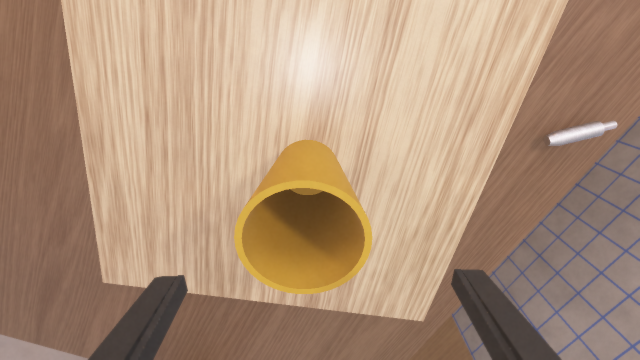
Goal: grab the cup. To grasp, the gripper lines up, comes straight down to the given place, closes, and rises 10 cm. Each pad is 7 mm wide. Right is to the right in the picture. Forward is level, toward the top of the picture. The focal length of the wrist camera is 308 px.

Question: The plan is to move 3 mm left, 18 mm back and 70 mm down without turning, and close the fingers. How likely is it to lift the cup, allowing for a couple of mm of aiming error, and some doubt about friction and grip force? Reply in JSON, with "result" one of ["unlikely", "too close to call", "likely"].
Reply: {"result": "likely"}

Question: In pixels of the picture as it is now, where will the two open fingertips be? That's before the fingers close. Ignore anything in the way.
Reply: (233, 217) and (391, 214)

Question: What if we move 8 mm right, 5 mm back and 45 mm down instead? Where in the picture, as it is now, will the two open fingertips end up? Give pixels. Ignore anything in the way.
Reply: (240, 221) and (428, 217)
